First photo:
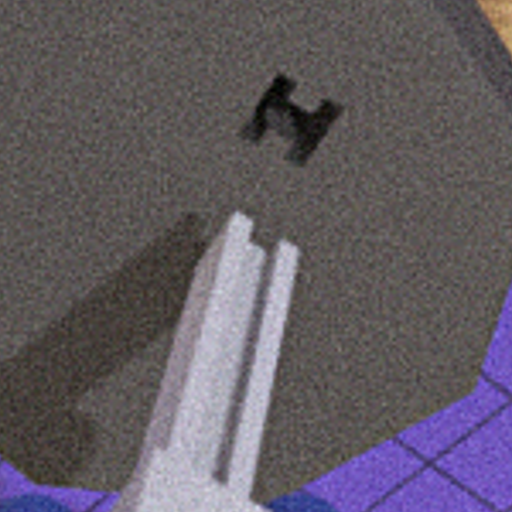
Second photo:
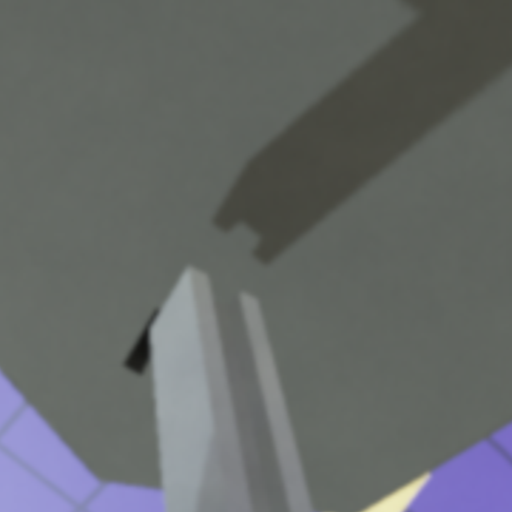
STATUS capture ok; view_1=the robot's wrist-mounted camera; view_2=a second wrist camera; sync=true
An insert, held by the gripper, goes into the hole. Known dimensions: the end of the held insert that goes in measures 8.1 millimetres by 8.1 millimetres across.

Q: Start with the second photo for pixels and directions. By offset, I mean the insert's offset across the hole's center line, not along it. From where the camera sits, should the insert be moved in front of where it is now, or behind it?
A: behind
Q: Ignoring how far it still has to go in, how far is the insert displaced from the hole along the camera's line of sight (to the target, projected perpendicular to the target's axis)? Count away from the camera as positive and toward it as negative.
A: -11 mm
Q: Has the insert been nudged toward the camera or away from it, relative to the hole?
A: Toward it
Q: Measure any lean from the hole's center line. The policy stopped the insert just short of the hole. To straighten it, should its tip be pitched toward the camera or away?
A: Its tip should be pitched away from the camera.
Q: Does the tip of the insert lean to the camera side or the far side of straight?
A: It leans to the camera side, by 3°.
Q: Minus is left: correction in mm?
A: -2 mm
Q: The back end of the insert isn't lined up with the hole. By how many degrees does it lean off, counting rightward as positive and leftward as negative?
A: +10°
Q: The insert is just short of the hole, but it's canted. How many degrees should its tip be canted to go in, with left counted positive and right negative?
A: -10°
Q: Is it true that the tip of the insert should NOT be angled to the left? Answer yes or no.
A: yes
